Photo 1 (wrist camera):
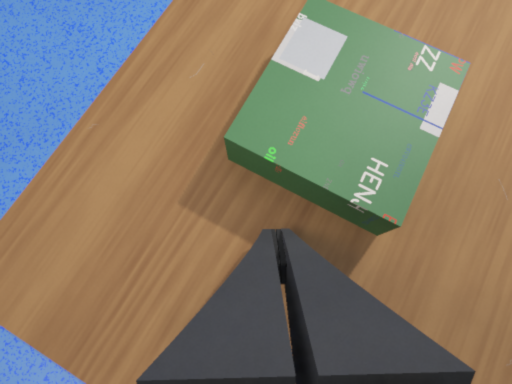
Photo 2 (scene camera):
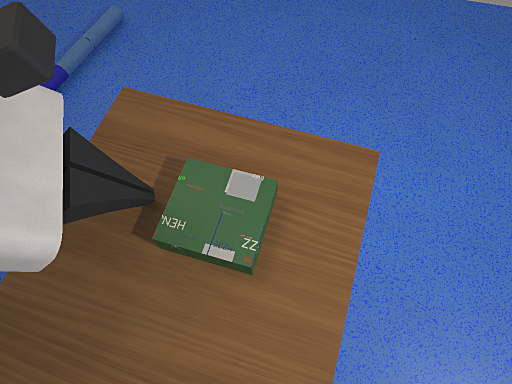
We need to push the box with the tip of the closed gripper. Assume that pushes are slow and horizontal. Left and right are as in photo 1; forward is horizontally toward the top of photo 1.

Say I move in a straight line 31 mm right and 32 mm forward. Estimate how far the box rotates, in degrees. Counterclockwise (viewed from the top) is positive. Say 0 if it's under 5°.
16
